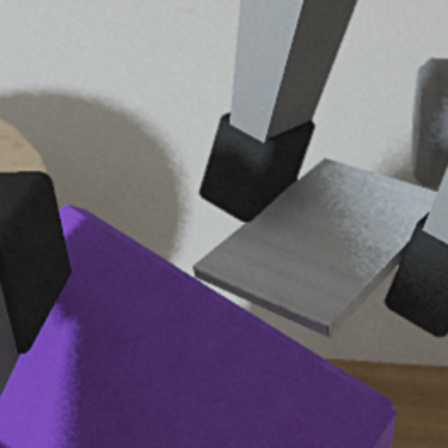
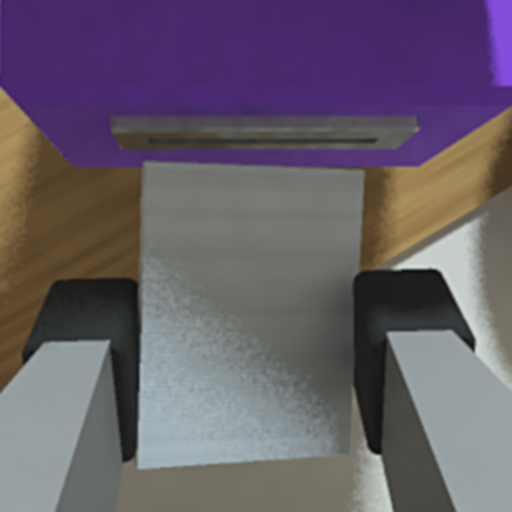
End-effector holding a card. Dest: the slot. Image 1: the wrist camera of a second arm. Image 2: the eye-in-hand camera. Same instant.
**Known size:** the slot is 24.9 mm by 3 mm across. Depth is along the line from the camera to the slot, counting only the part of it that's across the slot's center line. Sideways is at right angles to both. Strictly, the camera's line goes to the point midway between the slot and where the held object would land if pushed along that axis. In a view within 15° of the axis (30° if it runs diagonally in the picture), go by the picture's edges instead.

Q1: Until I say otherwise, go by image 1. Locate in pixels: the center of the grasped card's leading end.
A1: x=256, y=300
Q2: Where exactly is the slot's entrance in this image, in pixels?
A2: x=238, y=325
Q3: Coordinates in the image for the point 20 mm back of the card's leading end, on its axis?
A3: x=342, y=220
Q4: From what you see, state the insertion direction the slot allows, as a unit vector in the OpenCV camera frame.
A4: [-0.54, 0.60, -0.58]
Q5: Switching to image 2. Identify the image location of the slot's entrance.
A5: x=263, y=141
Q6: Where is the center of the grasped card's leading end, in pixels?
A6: x=256, y=165
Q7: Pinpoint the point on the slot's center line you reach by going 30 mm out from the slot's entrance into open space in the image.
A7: x=266, y=419
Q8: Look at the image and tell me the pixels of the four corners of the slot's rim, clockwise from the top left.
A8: x=147, y=138, x=378, y=138, x=373, y=143, x=149, y=144
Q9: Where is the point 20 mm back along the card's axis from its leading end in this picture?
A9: x=249, y=351
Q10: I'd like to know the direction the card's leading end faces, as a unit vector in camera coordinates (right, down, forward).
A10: [0.04, -0.99, -0.09]
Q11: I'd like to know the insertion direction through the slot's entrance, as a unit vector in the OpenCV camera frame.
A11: [-0.01, -1.00, 0.08]
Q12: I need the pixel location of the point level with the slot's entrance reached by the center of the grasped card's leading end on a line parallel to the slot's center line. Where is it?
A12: x=256, y=136
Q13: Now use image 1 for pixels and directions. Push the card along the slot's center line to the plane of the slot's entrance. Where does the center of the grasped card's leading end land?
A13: x=242, y=318
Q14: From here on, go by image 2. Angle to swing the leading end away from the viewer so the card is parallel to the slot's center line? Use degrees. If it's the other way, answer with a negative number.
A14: 10
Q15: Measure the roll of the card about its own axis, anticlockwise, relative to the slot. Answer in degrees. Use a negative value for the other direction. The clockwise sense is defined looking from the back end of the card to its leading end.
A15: -15
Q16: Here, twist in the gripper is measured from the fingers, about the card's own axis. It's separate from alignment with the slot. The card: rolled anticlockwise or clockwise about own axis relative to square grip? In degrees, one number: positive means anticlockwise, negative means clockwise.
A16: -17
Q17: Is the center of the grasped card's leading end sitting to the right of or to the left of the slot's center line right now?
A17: Left
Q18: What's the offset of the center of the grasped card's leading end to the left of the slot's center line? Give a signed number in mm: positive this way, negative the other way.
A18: 0.7
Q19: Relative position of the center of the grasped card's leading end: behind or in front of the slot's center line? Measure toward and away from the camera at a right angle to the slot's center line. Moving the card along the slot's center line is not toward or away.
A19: In front
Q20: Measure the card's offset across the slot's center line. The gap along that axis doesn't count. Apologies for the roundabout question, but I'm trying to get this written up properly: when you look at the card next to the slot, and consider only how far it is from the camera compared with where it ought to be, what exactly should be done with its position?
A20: Move it farther from the camera
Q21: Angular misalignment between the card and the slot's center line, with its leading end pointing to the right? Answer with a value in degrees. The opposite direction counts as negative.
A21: 3
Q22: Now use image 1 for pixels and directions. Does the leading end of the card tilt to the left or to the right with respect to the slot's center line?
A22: Left
